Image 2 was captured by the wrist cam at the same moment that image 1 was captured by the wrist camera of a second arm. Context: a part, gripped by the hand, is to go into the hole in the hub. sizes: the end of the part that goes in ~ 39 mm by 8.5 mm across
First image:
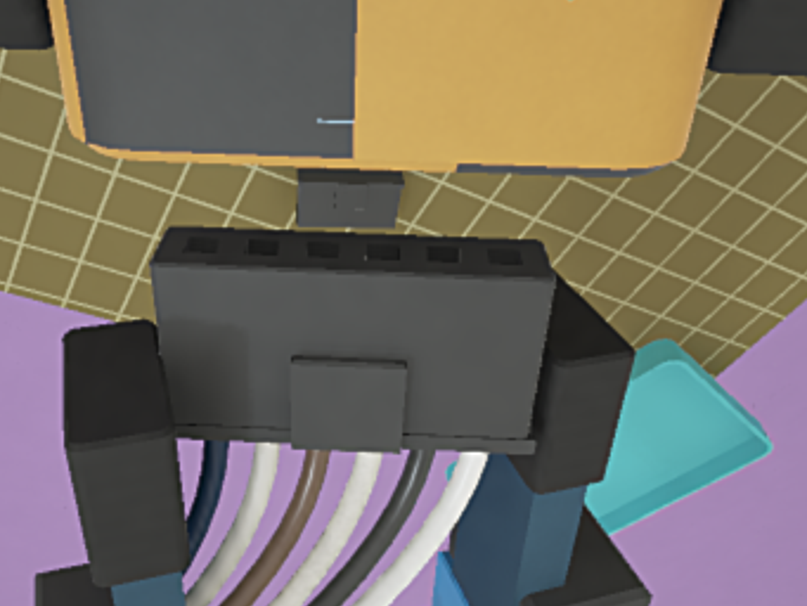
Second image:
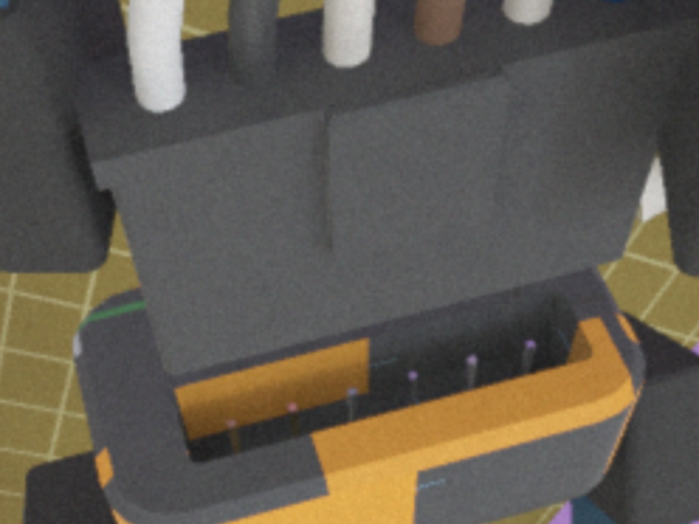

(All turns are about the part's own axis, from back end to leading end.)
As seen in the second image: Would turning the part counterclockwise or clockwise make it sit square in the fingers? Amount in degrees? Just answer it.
19 degrees clockwise
